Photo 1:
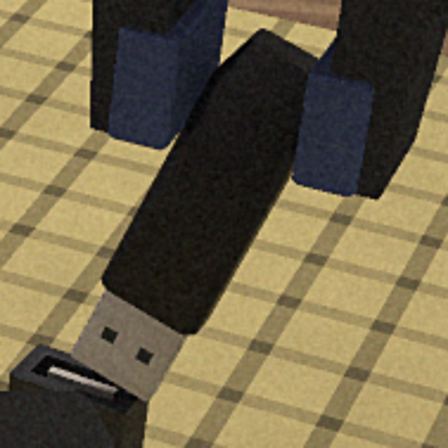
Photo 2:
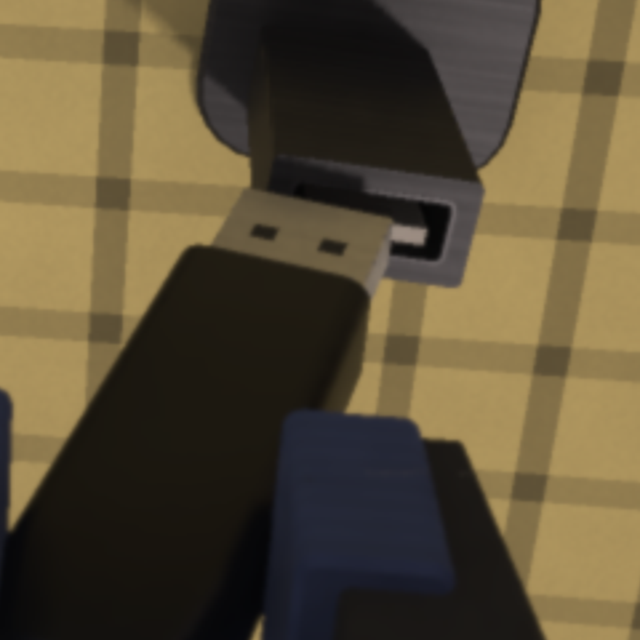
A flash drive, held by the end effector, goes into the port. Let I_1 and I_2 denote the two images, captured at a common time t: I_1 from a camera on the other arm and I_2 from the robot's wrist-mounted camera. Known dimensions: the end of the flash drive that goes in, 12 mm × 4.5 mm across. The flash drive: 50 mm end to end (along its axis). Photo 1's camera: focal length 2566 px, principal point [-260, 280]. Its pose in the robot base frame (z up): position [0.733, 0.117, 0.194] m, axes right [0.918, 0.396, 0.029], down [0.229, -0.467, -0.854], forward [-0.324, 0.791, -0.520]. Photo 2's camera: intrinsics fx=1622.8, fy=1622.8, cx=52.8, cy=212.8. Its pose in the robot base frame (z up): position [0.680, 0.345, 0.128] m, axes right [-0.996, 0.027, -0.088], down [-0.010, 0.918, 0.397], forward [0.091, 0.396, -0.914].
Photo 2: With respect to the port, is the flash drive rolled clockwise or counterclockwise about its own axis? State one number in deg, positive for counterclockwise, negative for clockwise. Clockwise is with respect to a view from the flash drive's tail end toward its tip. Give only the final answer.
5
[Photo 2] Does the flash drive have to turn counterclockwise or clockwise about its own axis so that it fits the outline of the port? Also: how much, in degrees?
5 degrees clockwise
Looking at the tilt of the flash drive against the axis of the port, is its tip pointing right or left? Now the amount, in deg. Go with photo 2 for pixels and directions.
20 degrees right
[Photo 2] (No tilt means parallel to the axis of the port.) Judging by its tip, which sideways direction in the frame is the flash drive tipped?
Right
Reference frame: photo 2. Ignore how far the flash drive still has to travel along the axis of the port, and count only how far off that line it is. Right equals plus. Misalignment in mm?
-4.1 mm
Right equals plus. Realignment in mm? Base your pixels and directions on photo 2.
4.1 mm
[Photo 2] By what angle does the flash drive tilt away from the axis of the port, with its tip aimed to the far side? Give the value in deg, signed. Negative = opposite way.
-5
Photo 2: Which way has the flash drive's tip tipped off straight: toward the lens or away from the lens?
Toward the lens, by 5°.
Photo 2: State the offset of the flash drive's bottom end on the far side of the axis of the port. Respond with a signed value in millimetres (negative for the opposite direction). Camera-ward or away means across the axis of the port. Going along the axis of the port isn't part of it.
-1.5
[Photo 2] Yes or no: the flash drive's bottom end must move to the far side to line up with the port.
Yes
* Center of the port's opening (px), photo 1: [80, 378]
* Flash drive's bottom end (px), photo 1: [112, 374]
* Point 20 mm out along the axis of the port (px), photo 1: [95, 248]
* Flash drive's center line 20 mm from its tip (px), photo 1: [181, 251]
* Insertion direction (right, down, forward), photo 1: [-0.03, 0.85, 0.52]
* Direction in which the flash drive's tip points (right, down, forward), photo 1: [-0.37, 0.80, 0.47]
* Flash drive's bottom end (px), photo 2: [315, 225]
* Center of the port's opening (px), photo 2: [368, 222]
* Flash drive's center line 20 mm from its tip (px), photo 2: [239, 374]
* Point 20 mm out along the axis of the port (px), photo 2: [394, 339]
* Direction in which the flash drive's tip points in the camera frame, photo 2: [0.39, -0.51, 0.77]
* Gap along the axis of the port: 2.2 mm
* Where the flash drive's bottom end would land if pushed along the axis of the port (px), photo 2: [313, 214]
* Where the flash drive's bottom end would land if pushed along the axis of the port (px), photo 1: [110, 388]
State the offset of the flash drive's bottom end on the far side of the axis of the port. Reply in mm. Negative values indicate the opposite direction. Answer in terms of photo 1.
-1.6
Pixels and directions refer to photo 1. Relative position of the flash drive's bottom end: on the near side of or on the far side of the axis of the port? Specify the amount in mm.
1.6 mm to the near side
